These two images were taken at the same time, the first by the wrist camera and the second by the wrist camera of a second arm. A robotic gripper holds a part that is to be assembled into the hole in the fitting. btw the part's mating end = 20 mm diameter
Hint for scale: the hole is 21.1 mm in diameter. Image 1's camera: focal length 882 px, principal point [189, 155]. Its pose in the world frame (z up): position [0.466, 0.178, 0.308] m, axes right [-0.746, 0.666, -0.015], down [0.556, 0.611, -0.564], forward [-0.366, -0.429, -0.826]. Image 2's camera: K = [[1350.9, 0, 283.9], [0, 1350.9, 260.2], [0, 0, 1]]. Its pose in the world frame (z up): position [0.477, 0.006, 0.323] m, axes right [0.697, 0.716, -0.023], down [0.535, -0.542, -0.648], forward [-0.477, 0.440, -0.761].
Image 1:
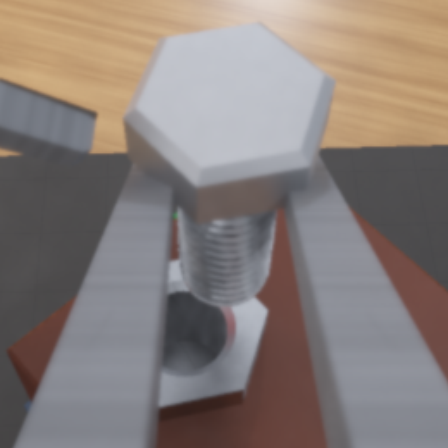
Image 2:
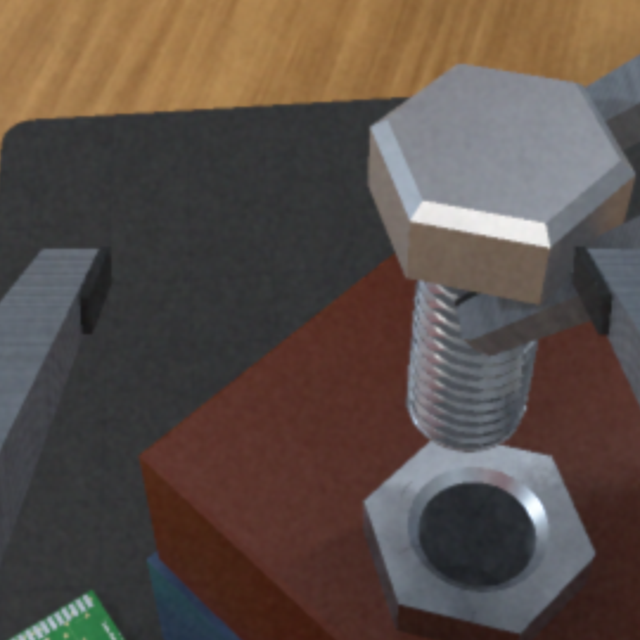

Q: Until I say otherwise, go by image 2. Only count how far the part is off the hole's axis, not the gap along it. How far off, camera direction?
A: 8.2 mm too far from the camera.

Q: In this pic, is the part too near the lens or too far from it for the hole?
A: Too far

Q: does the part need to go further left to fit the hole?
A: no

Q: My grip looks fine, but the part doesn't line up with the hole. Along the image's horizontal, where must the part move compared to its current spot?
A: To the right of it.

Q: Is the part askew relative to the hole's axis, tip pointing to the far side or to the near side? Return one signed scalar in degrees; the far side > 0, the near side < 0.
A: 0
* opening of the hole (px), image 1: [184, 326]
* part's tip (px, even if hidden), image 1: [224, 267]
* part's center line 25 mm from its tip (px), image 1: [226, 209]
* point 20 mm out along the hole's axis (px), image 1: [182, 290]
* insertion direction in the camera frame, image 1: [0.02, 0.56, 0.83]
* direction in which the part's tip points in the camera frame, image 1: [0.02, 0.56, 0.83]
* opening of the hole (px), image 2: [478, 527]
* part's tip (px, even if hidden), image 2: [465, 405]
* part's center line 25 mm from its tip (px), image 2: [477, 313]
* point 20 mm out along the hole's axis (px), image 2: [488, 467]
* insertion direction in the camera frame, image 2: [0.02, 0.65, 0.76]
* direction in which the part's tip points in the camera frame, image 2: [0.02, 0.65, 0.76]
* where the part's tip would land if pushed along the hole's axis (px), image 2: [454, 483]
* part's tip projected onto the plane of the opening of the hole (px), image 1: [222, 314]

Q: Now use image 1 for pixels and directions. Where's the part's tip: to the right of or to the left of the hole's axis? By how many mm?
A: 9.3 mm right

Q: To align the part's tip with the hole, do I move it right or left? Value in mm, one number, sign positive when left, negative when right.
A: 9.3
